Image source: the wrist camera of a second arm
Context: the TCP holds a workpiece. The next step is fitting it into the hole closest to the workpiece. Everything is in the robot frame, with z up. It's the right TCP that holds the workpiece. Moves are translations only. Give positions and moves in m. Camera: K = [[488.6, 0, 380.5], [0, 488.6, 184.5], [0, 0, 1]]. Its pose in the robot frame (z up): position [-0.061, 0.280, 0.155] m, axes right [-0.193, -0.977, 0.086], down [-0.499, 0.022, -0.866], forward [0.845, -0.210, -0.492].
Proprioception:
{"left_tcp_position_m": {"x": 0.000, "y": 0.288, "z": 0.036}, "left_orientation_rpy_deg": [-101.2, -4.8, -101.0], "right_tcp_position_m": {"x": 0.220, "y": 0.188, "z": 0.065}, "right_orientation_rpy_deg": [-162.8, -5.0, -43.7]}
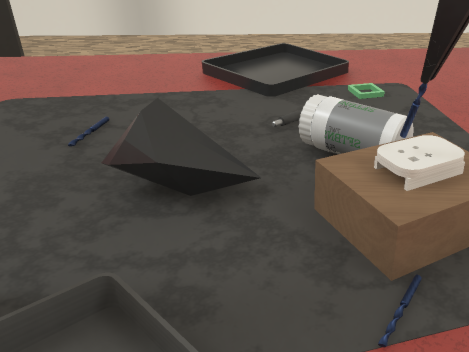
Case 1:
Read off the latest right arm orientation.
[-162.8, -5.0, -43.7]
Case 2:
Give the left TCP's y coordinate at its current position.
0.288 m
